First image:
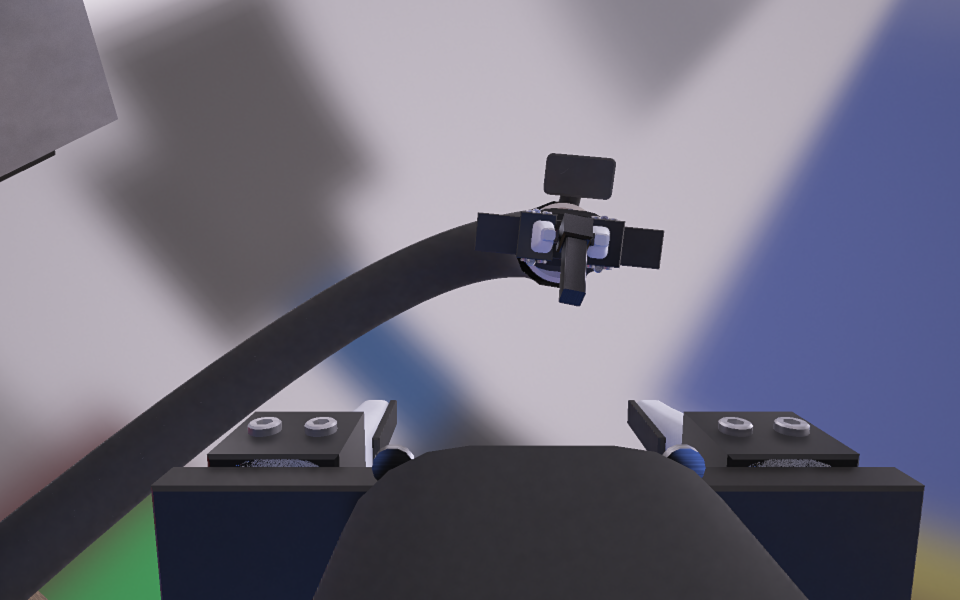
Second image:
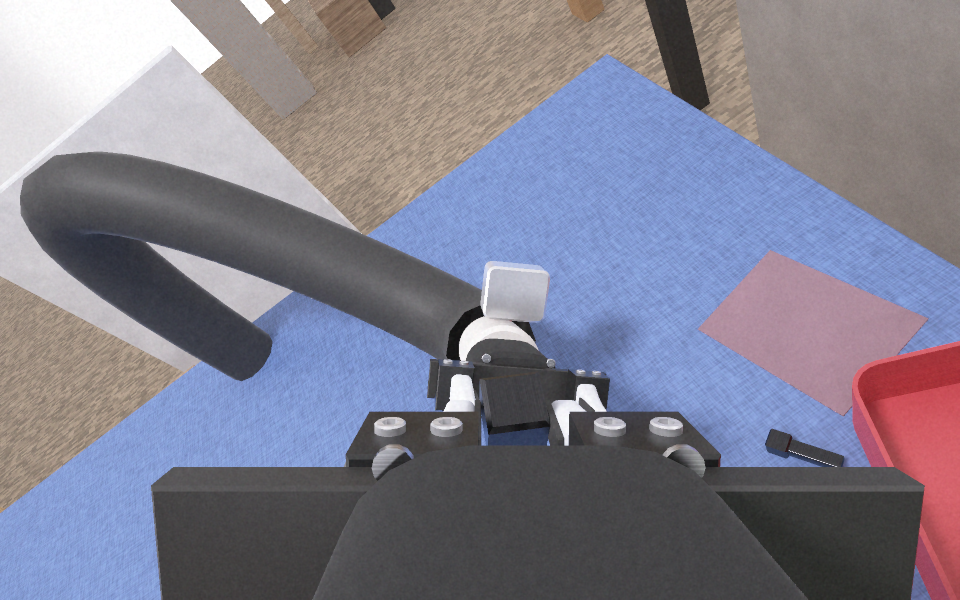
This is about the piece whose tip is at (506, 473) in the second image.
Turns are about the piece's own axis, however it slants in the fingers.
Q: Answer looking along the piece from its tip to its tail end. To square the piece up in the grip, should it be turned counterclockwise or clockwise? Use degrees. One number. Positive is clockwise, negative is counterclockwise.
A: -8
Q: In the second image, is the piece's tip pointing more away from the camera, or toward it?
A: Away
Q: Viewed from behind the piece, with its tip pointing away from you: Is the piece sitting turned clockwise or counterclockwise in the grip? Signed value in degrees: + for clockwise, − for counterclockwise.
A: -8
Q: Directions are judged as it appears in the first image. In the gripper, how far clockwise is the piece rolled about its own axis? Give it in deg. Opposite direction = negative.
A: 8
